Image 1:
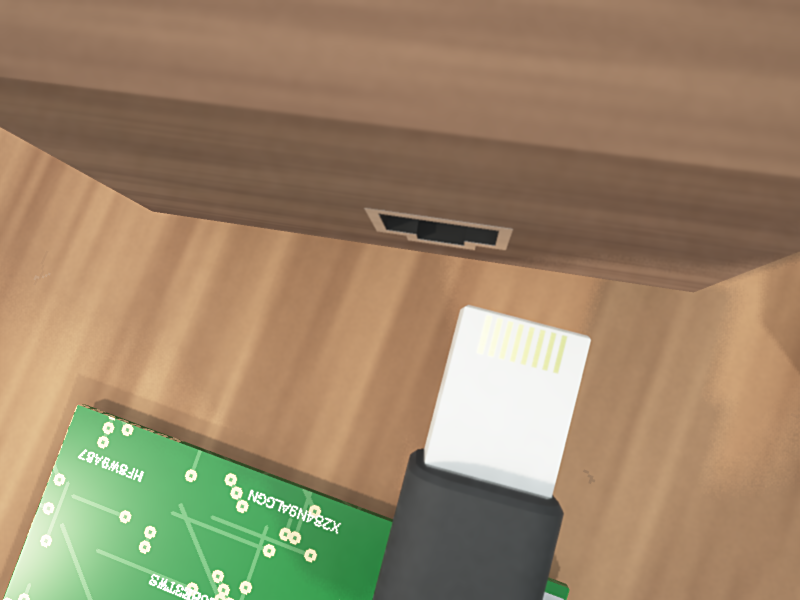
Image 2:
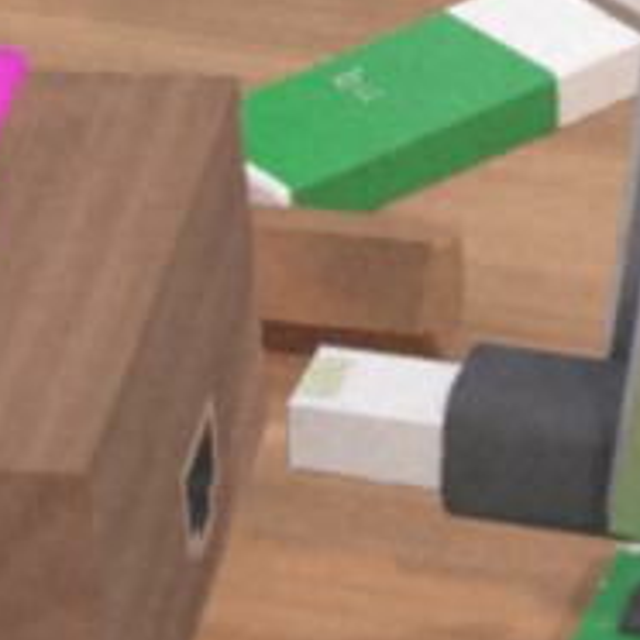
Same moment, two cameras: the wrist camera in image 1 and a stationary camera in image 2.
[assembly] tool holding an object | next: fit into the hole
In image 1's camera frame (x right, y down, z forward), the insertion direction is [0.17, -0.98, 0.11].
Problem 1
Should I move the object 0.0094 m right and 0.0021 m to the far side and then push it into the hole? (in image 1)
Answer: No. That move goes the wrong way. Tilt the object's back end 5° right and 3° to the near side, pivoting on its tip. Twist it 5° counterclockwise, as seen from its back end. Move the object 0.0094 m left and 0.0021 m to the far side. Then push it straight in.
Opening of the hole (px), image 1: (439, 230)
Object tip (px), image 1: (522, 321)
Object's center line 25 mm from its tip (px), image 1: (456, 579)
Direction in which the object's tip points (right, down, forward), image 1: [0.25, -0.97, 0.04]
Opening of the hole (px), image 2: (200, 477)
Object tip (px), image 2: (303, 405)
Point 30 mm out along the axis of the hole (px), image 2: (521, 490)
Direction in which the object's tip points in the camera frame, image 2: [-0.96, -0.16, 0.22]
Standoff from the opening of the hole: 0.0081 m
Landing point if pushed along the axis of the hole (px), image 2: (217, 402)
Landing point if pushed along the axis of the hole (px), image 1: (534, 238)
